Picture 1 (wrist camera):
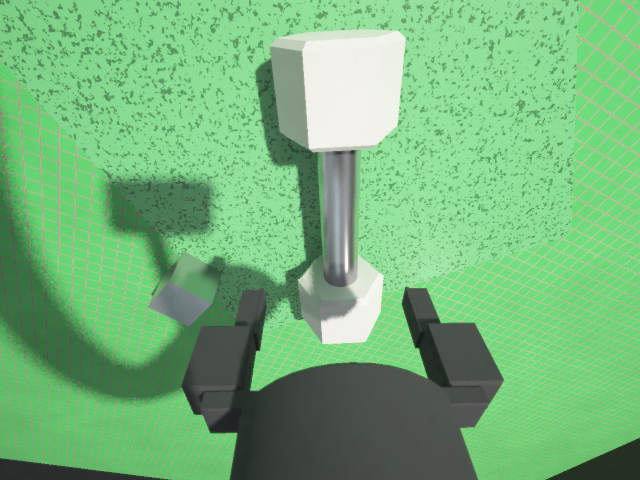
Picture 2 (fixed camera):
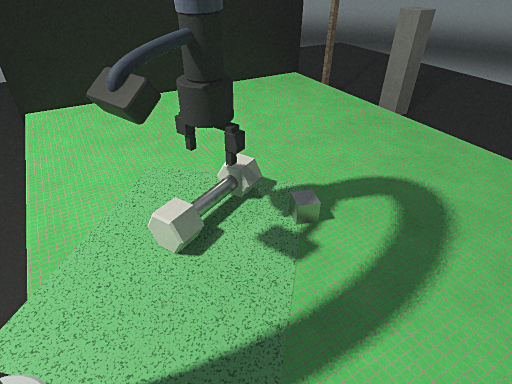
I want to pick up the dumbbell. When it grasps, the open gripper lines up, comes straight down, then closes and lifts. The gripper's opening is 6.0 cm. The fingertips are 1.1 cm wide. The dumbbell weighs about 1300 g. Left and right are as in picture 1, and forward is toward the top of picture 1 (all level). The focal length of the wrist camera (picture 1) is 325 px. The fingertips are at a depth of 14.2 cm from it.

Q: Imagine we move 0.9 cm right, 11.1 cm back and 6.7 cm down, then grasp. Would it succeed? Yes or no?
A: No
